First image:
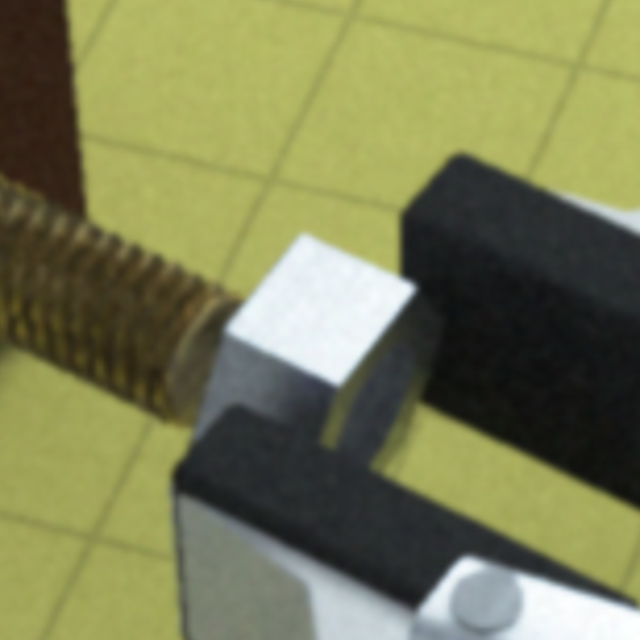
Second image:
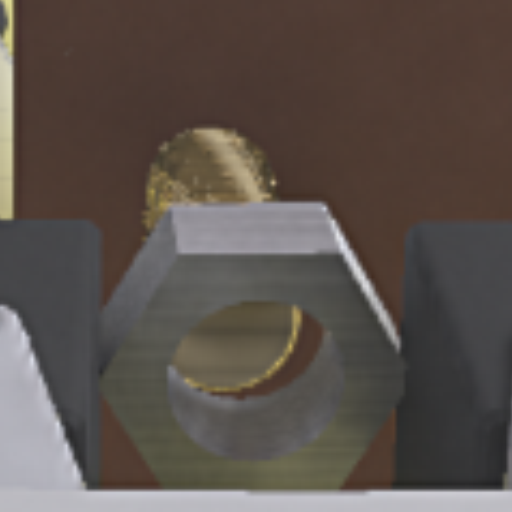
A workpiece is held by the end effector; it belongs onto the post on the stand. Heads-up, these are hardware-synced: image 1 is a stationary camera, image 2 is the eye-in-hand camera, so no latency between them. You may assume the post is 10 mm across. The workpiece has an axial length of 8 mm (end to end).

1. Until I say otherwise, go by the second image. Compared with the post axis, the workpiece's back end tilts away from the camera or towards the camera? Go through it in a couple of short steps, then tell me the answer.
Leading end at [242, 323]
10 mm back along its center line: [259, 393]
If it were straight, that would be at [249, 383]
The difference has a component of 10.9 px away from the camera
At about 16.25 px/mm, that's 10.9 / 16.25 = 0.7 mm
Its back end leans asin(0.7 / 10) = 4° that way, so its leading end points towards the camera
Answer: away

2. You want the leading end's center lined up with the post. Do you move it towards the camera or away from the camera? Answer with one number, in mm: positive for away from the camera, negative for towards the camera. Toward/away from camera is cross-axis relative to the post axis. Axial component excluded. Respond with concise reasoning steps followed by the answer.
The second image: leading end at [242, 323], post at [222, 321]
The first image: leading end at [258, 361], post at [213, 363]
Let g be the gap along the axis, d the offset away from the second image's camera, and s the offset to the right in the second image
s ≈ 1.2 mm
In the second image it looks 0.3 mm out along the axis: 0.34 g + 0.94 d - 0.01 s = 0.3
In the first image it looks 2.5 mm out along the axis: 0.91 g + 0.36 d + 0.19 s = 2.5
Solving: g = 2.8 mm, d = -0.7 mm
Answer: 0.7

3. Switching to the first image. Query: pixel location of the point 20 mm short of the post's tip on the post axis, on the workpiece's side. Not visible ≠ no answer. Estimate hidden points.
[475, 492]

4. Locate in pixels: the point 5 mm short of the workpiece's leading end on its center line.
[325, 393]

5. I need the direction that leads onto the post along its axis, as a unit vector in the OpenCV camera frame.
[-0.80, -0.43, 0.43]

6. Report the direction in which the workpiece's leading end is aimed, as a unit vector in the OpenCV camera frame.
[-0.83, -0.43, 0.36]

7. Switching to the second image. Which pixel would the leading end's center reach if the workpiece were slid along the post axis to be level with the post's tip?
[240, 308]

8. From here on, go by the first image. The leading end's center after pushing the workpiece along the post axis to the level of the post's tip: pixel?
[222, 343]
